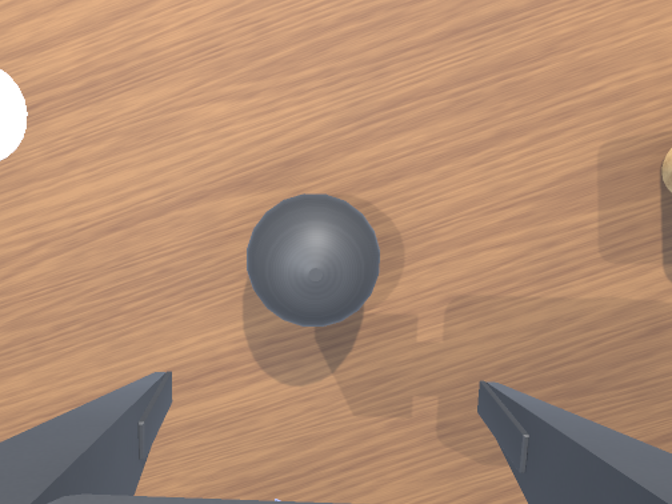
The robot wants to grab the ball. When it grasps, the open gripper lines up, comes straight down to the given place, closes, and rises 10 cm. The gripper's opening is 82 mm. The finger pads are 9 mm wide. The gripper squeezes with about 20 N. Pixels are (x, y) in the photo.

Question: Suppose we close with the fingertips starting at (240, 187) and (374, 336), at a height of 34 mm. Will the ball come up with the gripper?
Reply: Yes
